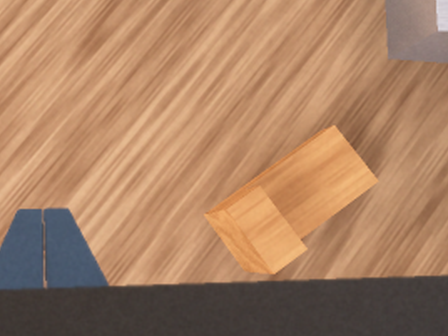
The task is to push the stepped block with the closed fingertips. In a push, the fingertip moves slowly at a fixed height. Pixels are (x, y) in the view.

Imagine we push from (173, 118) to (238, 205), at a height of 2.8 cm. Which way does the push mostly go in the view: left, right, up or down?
down

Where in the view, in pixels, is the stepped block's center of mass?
(281, 205)

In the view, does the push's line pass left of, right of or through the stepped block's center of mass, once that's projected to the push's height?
Left of it

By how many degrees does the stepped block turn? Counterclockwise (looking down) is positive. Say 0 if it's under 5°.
20
